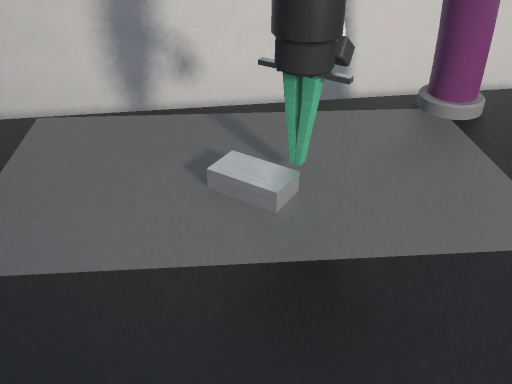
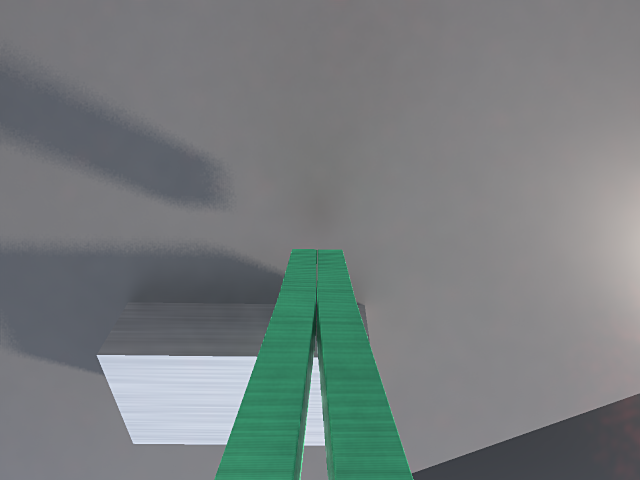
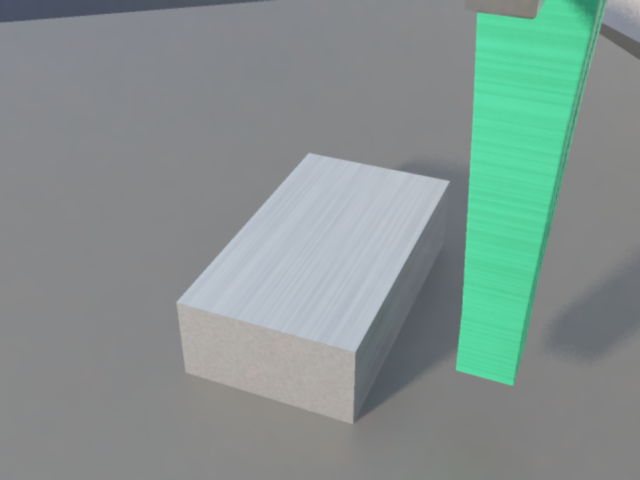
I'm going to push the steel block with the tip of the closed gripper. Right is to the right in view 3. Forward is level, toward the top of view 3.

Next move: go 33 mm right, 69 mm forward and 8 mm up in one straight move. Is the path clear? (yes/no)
yes
